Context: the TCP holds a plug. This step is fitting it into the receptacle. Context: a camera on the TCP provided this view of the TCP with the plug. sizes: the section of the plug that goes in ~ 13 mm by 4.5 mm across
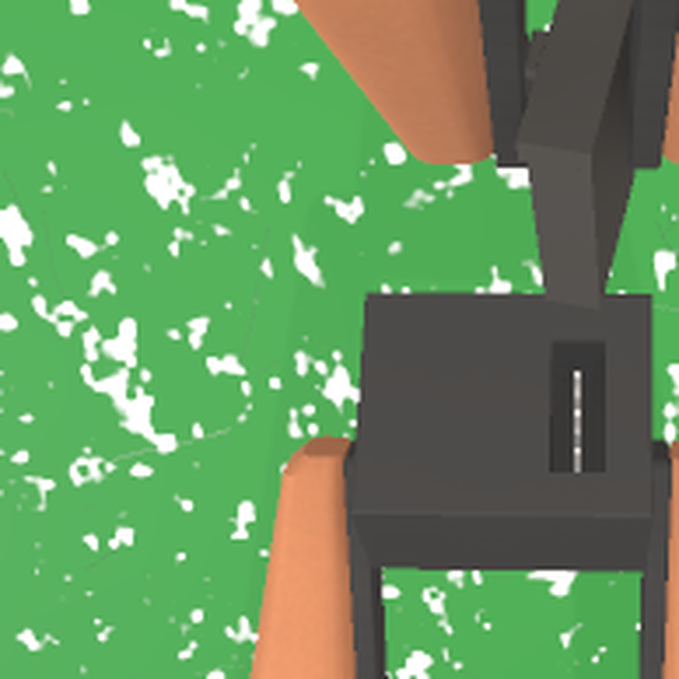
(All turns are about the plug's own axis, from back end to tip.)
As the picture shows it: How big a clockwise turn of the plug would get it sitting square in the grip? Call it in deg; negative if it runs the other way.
-13
